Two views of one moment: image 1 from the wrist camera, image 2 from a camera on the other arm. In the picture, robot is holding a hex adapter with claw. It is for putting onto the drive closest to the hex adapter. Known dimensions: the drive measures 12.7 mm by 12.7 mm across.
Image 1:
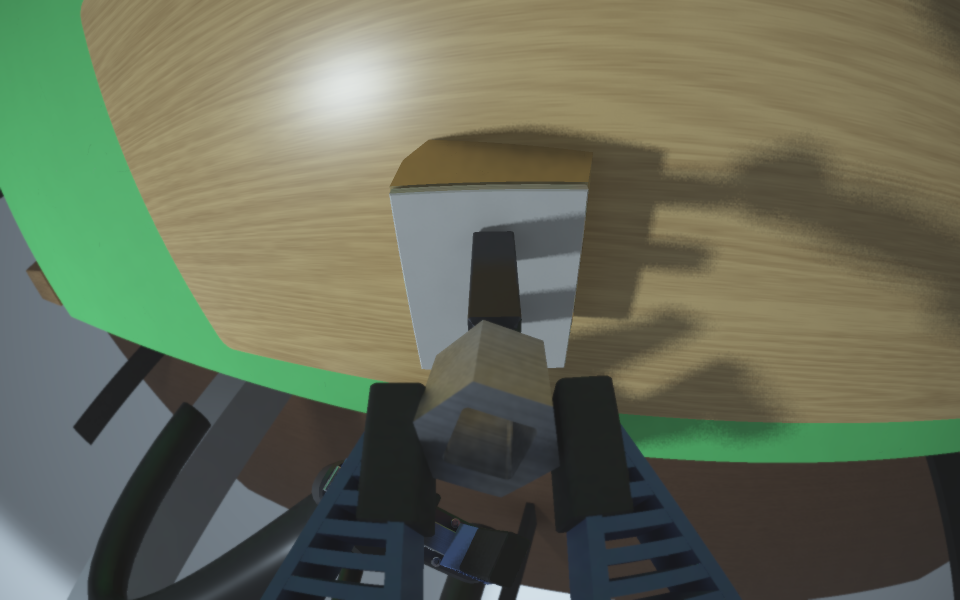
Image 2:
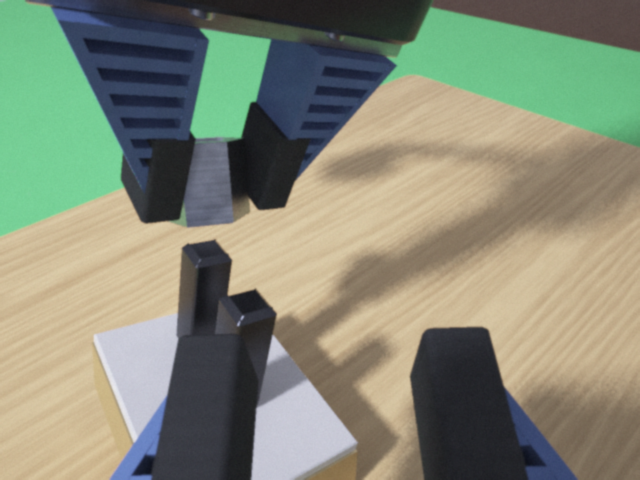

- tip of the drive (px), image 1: [494, 342]
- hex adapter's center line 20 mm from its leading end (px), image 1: [489, 432]
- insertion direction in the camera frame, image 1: [0.02, -0.64, 0.77]
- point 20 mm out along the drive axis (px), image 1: [495, 411]
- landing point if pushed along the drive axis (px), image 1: [494, 338]
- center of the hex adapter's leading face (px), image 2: [208, 216]
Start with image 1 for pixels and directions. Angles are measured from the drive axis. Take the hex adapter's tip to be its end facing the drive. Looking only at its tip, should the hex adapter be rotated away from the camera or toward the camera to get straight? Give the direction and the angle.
Toward the camera, 19°
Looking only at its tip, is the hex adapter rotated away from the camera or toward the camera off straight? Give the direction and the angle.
Away from the camera, 19°
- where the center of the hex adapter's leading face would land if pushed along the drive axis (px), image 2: [205, 246]
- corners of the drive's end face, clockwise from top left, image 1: [471, 326], [517, 325], [516, 356], [473, 357]
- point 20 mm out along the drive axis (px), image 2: [212, 193]
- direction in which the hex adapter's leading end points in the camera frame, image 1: [0.07, -0.36, 0.93]
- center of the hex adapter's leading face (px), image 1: [494, 374]
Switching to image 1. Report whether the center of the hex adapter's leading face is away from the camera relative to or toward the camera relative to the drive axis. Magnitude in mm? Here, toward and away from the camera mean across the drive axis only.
toward, 1 mm
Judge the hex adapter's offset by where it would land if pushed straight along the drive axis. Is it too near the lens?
Yes
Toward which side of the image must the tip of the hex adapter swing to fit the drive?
Left
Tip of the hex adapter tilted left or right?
Right
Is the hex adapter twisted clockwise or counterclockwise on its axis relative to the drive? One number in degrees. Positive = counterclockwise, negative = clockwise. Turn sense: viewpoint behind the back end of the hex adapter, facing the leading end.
-20
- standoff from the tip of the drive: 11 mm
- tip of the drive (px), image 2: [207, 248]
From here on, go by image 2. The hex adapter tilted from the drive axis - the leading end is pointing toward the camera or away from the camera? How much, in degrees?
toward, 16 deg
